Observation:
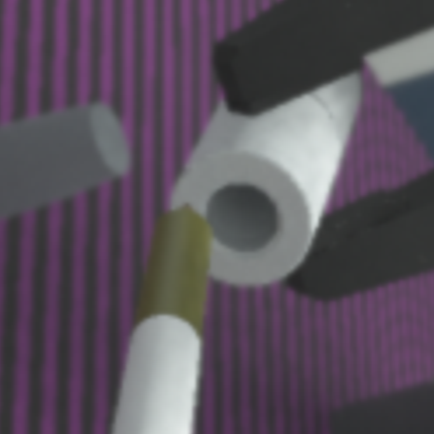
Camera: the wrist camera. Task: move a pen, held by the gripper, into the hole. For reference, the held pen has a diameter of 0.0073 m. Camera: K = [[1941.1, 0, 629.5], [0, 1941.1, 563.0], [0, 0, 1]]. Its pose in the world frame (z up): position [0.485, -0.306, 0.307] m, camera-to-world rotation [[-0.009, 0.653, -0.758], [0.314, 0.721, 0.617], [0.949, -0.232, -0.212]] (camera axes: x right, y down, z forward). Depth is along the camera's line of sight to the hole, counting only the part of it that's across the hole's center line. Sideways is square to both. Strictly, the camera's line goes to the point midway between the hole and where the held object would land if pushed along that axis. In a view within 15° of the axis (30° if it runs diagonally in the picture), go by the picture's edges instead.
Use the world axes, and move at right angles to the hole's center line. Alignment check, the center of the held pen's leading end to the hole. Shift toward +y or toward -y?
+y
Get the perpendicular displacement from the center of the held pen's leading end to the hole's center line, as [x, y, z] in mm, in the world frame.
[0.6, 5.7, 4.0]
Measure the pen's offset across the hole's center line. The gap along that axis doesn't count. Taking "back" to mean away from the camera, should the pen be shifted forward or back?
back
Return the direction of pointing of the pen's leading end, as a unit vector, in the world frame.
[-0.97, 0.14, -0.21]
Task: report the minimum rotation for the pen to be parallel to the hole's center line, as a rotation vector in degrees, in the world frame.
[1, 8, -1]
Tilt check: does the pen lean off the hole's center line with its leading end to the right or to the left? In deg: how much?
left, 6 degrees
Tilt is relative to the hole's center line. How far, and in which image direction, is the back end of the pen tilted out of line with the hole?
6° to the right
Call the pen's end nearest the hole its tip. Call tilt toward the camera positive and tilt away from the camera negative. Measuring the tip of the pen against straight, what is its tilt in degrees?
-5°
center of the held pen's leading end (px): [187, 205]
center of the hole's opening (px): [241, 220]
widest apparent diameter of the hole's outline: 75 px
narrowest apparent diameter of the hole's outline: 67 px
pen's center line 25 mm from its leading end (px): [176, 274]
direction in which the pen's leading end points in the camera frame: [-0.15, -0.49, 0.86]
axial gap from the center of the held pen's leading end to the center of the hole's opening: 5.8 mm
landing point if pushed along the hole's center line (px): [195, 190]
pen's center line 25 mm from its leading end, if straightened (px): [148, 280]
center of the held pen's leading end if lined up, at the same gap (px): [234, 236]
